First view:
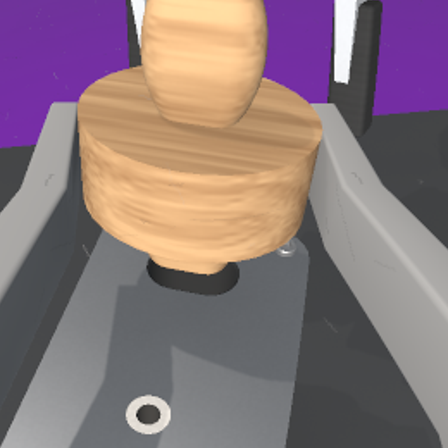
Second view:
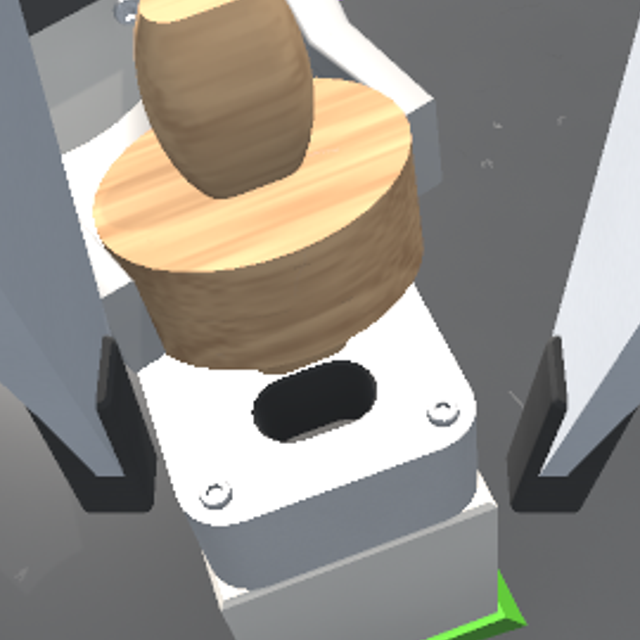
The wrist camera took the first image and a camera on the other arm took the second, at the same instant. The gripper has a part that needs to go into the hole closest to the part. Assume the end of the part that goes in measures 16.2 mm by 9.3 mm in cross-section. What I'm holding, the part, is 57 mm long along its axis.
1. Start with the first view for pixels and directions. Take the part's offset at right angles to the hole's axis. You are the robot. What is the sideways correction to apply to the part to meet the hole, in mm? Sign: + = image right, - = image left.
+1.1 mm

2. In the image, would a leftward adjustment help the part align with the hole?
No

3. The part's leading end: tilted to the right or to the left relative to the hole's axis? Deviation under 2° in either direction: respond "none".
none

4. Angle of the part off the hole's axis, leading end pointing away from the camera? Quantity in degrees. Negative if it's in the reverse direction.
0

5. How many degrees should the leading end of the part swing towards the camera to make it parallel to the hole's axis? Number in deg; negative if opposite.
0

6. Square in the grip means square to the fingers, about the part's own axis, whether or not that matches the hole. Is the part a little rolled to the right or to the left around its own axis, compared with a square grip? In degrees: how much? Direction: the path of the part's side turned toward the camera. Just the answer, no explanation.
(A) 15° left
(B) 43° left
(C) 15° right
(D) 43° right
A

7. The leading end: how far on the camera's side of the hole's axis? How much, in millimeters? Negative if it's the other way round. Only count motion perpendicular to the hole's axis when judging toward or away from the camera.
4.0

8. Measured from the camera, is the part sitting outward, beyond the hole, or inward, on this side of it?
Inward
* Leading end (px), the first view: (188,254)
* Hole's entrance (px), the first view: (193,269)
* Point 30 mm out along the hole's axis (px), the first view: (199,155)
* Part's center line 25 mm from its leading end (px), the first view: (196,152)
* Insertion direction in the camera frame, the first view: [0.02, 0.81, 0.58]
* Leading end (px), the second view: (300,343)
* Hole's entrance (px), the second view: (314,400)
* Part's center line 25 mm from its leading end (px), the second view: (264,219)
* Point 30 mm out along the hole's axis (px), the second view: (281,261)
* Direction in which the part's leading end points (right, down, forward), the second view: [0.15, 0.55, 0.82]
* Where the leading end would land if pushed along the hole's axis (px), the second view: (308,379)
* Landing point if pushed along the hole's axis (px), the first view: (186,283)
